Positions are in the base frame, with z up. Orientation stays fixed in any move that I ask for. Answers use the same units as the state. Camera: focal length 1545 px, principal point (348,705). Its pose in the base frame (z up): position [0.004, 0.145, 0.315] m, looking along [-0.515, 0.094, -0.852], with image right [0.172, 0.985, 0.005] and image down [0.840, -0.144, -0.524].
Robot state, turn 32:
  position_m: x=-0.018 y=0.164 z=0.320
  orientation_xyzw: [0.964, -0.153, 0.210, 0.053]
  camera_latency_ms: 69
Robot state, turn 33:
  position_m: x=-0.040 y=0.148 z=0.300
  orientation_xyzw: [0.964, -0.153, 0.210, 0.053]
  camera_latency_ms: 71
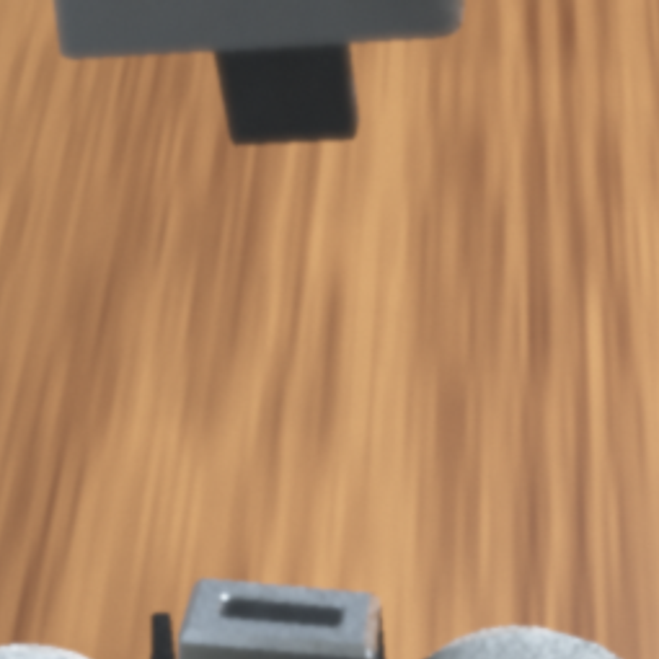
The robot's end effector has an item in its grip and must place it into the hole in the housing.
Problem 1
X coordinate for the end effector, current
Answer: -0.040
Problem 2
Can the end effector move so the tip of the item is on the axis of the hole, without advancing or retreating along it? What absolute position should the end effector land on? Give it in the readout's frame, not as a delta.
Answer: x=-0.039 y=0.148 z=0.300
